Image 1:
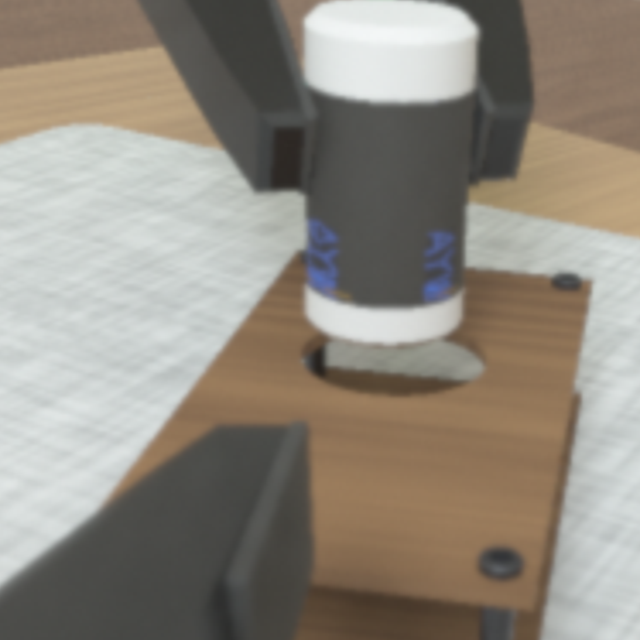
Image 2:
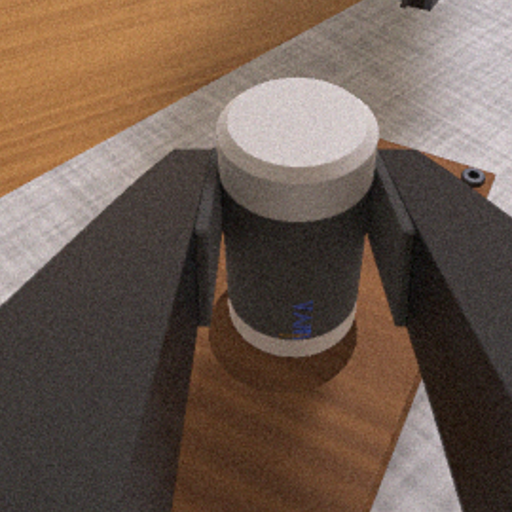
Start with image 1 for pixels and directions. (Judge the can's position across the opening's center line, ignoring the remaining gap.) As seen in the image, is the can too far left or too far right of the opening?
Too far left
